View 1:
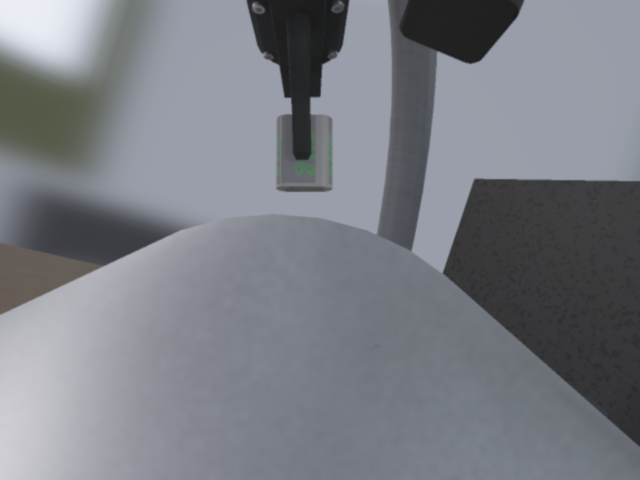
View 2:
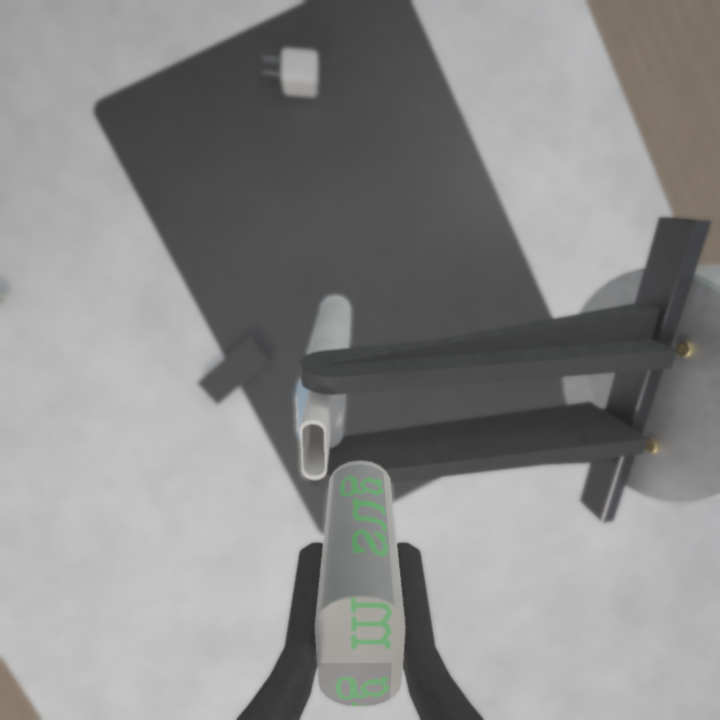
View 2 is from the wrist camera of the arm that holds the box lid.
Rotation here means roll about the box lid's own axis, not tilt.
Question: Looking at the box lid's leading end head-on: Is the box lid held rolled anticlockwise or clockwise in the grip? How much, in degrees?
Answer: 0°
